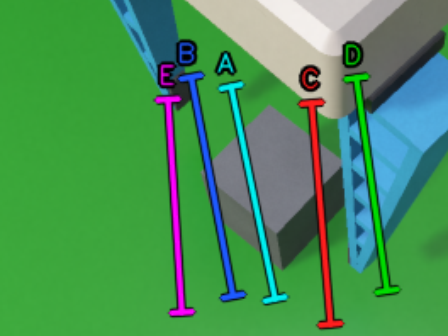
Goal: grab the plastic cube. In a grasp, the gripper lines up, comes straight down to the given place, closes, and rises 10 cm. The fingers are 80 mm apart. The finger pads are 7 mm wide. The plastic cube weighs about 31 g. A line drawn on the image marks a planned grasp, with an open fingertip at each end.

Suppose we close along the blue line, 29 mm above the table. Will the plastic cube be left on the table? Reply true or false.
true
